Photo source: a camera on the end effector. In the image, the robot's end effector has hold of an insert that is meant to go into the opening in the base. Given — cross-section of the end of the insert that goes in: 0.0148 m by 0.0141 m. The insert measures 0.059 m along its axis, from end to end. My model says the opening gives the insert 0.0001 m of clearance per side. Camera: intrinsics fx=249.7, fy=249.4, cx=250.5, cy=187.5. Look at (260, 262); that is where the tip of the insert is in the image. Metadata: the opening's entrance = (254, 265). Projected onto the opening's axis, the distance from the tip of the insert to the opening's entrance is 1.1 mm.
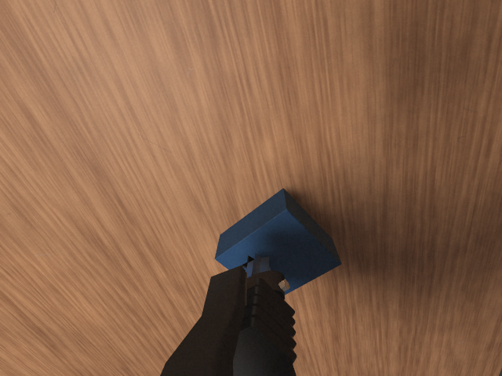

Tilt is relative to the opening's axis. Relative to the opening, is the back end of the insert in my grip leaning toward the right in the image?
No
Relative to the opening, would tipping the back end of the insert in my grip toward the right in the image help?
Yes
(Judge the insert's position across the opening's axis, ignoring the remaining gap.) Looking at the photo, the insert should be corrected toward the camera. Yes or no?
No
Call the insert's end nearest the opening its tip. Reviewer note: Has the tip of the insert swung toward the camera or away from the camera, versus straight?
The tip has swung 6° away from the camera.
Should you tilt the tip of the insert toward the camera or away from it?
toward
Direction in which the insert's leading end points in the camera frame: [0.13, -0.39, 0.91]
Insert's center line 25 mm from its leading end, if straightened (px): (259, 296)
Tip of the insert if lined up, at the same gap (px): (254, 266)
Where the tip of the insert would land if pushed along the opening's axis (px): (260, 261)
